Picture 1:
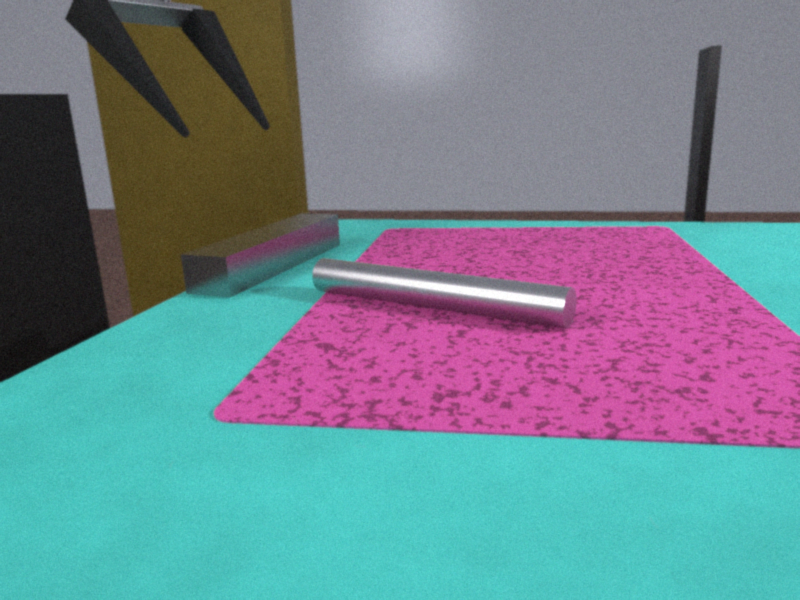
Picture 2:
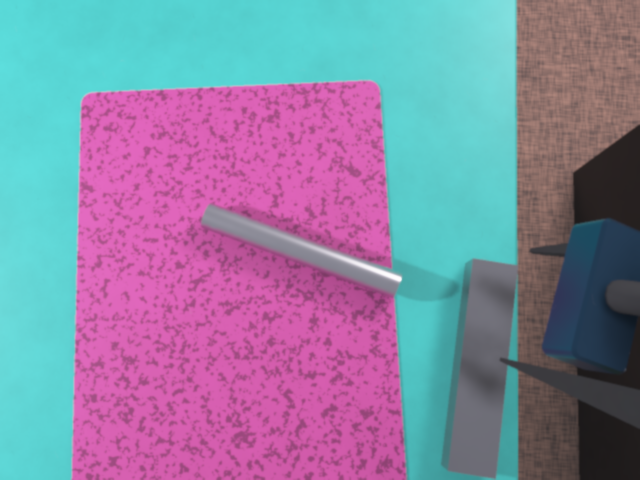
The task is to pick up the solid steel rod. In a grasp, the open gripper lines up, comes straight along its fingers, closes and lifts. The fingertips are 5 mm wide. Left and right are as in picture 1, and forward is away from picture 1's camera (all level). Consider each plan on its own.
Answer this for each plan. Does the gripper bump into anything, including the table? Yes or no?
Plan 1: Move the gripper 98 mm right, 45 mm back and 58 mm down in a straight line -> No
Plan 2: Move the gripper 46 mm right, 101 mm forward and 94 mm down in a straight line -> Yes
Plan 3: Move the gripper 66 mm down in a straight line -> No
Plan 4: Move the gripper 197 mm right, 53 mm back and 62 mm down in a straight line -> No
